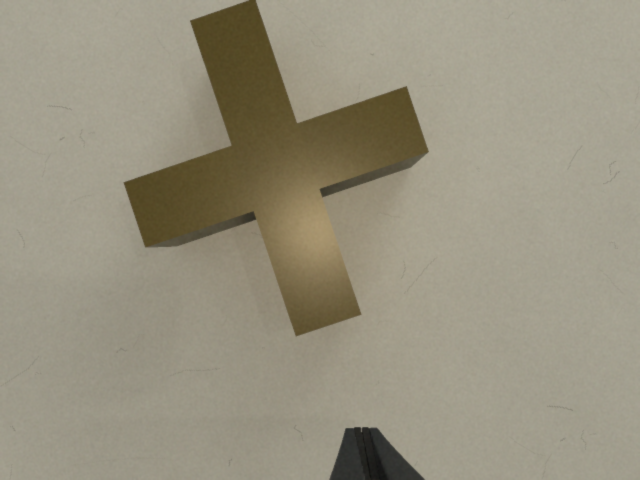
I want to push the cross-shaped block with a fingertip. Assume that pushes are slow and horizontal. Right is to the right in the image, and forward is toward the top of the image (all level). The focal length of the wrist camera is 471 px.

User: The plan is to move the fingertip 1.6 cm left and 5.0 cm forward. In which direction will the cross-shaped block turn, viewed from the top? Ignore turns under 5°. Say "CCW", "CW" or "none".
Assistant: none

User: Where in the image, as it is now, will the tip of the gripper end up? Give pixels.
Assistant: (307, 273)

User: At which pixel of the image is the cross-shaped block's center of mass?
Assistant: (280, 174)

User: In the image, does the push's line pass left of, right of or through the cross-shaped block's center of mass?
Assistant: Through it
